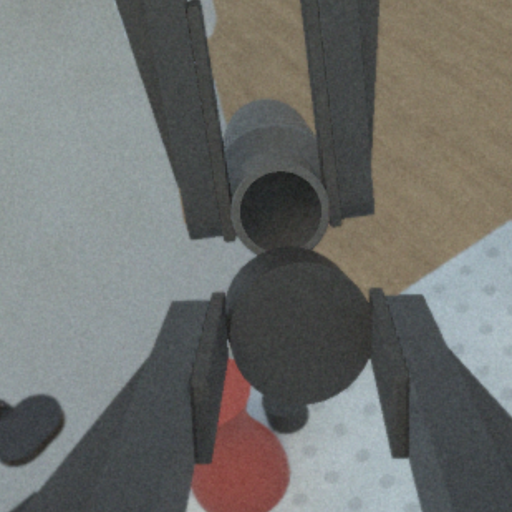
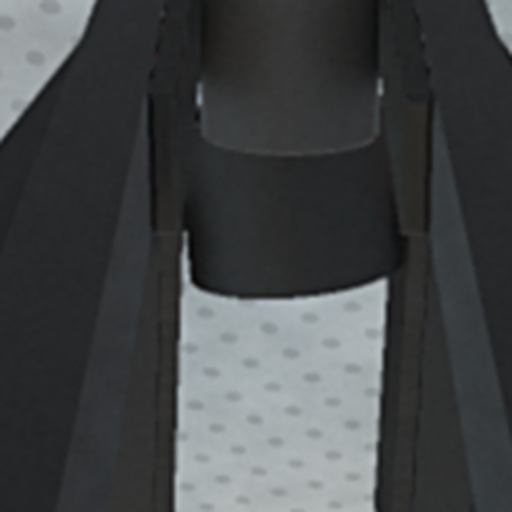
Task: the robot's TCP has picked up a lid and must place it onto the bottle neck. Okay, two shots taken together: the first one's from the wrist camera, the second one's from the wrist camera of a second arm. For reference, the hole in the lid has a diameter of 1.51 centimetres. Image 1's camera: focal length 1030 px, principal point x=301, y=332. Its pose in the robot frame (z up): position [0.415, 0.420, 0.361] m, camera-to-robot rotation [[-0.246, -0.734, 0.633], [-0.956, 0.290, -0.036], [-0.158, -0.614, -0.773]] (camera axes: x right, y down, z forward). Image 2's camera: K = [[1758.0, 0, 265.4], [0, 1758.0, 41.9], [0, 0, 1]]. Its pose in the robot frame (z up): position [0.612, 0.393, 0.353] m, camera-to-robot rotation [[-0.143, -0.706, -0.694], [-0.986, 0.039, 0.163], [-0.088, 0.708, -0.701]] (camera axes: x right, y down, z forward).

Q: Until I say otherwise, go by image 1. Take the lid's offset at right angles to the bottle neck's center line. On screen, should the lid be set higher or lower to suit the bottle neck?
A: higher

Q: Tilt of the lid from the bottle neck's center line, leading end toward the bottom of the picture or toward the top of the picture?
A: Down

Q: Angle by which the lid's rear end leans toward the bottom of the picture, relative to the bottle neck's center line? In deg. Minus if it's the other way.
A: -2.7

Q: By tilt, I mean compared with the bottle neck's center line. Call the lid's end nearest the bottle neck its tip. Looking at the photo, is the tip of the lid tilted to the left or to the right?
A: To the left.

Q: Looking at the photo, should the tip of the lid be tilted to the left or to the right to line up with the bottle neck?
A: To the right.

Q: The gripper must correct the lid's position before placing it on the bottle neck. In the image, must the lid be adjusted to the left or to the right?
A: To the left

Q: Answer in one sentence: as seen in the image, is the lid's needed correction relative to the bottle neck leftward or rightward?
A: Its needed correction is leftward.

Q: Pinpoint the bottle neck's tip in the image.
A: x=280, y=212

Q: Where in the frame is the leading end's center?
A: x=289, y=312

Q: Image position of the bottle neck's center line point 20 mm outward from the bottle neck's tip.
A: x=286, y=240

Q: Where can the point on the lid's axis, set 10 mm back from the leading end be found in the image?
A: x=298, y=328

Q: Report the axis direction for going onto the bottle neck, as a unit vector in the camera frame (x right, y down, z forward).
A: [-0.05, -0.27, 0.96]

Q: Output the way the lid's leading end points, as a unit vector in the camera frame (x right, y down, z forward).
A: [-0.13, -0.22, 0.97]

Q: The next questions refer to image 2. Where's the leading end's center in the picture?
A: x=281, y=108

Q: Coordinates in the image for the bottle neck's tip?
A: x=290, y=134

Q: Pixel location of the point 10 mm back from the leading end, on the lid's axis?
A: x=292, y=224

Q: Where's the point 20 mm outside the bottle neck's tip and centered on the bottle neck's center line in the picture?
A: x=290, y=385

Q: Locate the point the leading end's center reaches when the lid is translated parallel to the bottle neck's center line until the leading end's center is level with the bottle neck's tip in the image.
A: x=281, y=96

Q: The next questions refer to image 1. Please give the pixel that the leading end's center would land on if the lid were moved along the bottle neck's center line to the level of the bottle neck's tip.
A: x=289, y=310

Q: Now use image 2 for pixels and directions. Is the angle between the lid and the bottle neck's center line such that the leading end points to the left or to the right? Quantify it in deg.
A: 5.0 degrees left

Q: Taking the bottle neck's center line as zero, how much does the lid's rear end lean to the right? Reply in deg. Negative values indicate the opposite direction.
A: 5.0

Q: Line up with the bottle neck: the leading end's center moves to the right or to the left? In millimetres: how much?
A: 0.7 mm right

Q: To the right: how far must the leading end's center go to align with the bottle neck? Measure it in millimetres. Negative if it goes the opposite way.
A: 0.7
